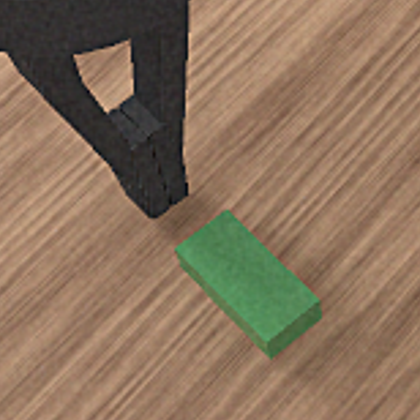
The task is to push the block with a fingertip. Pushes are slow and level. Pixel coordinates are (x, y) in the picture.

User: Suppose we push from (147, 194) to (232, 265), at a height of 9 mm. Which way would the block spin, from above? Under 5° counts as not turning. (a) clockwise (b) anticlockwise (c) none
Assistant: c
